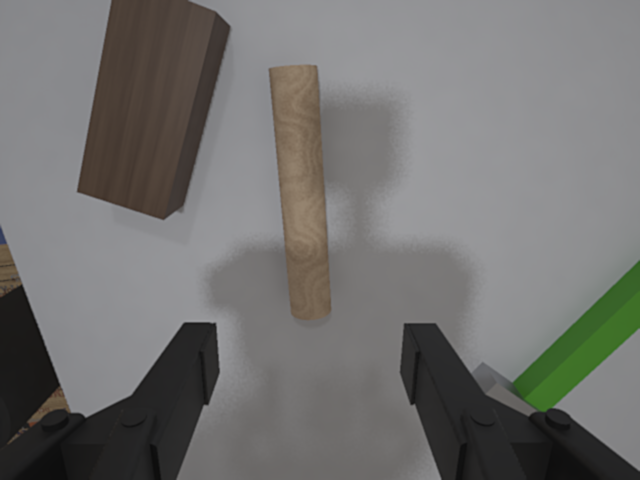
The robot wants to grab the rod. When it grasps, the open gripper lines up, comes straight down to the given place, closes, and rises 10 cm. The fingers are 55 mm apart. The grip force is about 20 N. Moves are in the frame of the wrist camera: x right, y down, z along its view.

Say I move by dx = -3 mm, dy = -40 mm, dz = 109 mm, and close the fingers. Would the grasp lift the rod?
No
